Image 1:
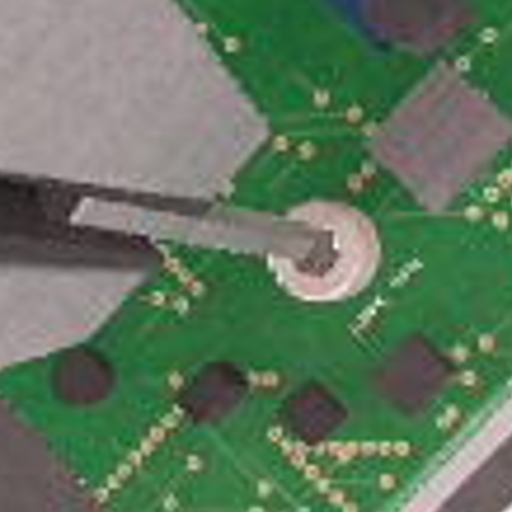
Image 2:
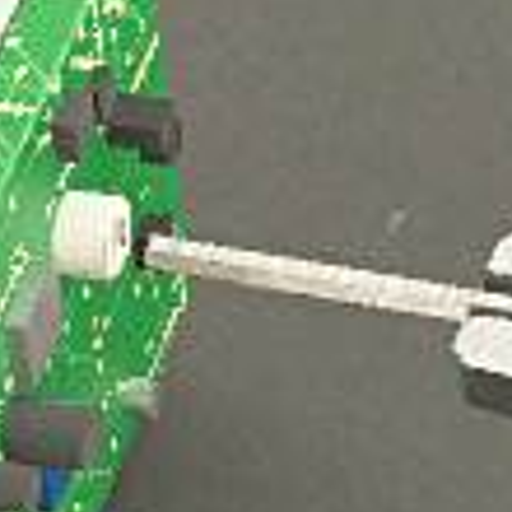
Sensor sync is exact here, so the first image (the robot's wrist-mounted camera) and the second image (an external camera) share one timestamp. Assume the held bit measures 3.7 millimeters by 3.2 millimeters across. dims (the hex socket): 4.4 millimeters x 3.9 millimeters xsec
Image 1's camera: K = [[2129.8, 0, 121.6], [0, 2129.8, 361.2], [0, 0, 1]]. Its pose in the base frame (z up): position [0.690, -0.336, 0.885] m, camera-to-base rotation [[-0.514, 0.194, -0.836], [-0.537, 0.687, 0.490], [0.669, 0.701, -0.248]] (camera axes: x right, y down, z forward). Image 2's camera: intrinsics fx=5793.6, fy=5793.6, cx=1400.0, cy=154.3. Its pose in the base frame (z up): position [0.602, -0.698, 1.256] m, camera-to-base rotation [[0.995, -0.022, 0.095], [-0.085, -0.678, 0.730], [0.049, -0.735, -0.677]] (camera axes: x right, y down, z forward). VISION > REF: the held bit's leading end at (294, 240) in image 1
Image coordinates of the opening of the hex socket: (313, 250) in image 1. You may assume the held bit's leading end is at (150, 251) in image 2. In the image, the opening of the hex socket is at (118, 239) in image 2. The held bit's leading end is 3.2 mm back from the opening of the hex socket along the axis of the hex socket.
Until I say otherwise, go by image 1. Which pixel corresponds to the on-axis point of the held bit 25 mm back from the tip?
(201, 222)
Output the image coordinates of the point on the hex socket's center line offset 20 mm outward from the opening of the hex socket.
(235, 247)
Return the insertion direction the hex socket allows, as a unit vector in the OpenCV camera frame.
[0.38, -0.04, 0.92]
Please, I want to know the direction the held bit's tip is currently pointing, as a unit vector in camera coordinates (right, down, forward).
[0.35, 0.00, 0.94]
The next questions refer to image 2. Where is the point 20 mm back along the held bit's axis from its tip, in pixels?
(338, 284)
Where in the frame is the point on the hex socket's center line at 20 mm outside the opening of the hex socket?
(310, 265)
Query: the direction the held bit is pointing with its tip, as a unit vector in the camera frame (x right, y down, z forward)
[-0.98, -0.16, 0.11]
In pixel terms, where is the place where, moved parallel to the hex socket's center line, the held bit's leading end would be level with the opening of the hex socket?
(119, 247)
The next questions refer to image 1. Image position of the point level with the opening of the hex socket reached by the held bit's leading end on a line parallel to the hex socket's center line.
(305, 241)
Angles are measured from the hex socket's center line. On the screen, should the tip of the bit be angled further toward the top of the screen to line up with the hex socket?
Yes
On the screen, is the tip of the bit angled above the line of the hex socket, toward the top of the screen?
No
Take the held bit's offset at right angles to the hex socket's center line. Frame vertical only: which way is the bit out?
Toward the top
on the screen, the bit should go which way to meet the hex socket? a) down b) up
a
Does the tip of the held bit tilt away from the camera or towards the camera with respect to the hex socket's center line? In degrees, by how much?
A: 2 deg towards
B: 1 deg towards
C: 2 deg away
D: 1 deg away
C
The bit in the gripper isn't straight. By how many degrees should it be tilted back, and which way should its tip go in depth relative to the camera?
2°, tip toward the camera
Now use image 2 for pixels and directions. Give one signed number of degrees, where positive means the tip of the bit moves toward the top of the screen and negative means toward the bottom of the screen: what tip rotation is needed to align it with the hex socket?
-2
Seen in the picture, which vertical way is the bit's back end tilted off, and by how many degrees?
Down, 2°
